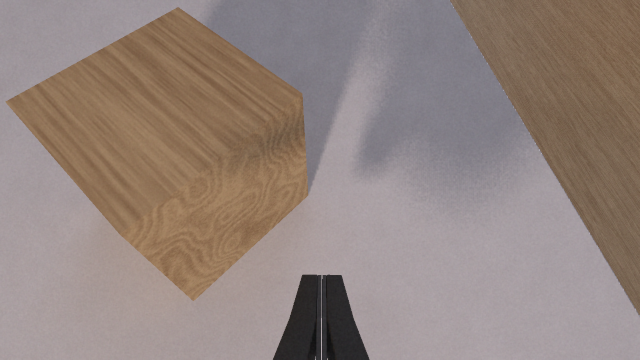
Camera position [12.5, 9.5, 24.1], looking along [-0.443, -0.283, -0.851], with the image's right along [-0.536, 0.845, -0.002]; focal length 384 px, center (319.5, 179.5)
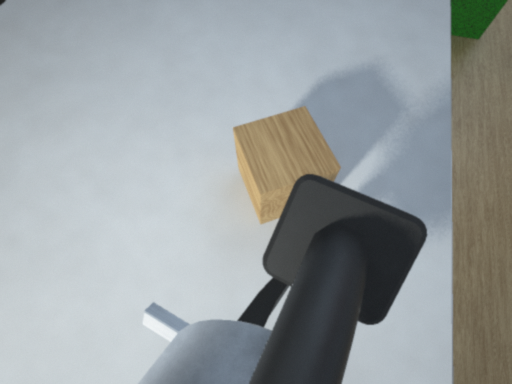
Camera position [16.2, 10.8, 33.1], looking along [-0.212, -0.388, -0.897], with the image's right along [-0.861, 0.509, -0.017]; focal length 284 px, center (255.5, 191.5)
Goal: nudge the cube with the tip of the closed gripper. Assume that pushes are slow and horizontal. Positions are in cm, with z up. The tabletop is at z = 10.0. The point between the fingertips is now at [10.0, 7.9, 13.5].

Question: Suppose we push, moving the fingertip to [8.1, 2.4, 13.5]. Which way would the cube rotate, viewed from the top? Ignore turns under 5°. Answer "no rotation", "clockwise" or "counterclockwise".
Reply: counterclockwise

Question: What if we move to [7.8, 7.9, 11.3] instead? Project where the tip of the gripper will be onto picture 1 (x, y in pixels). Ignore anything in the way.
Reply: [356, 253]

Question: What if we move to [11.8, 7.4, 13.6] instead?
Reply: [270, 336]
